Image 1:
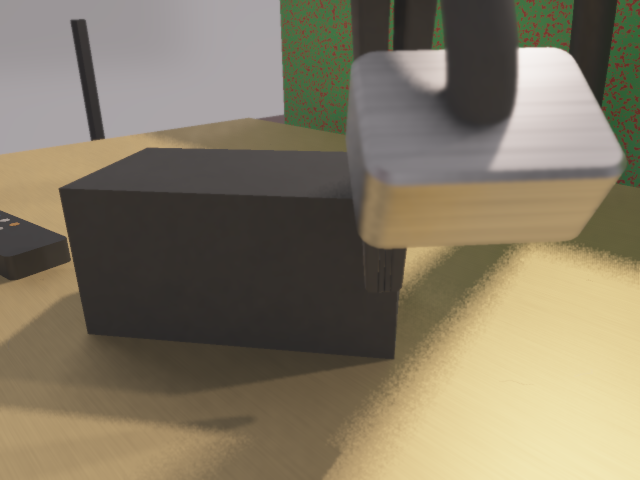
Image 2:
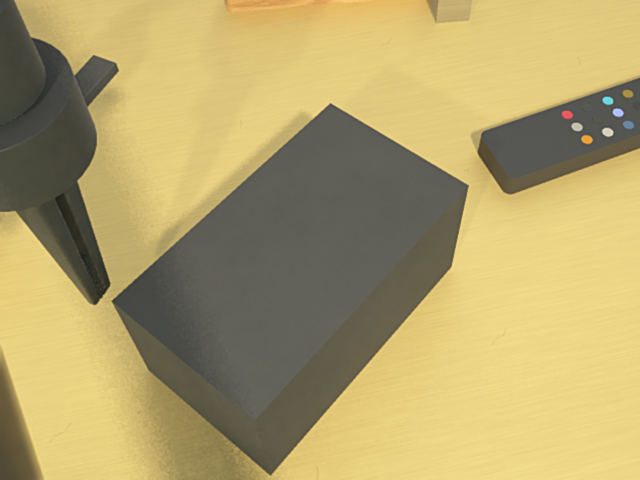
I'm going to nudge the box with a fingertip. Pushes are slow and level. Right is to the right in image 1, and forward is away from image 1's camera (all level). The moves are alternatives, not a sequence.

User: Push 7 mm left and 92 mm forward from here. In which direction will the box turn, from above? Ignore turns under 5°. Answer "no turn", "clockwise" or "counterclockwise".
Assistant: counterclockwise

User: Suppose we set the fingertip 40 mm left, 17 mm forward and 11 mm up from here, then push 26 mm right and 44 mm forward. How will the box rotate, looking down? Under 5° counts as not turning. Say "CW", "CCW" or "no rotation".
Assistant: CCW

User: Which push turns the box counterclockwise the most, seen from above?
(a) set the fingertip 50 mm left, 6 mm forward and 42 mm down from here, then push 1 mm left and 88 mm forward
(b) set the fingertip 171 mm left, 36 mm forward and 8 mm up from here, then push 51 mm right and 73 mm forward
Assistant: (a)

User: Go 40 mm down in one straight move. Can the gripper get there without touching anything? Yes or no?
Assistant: Yes
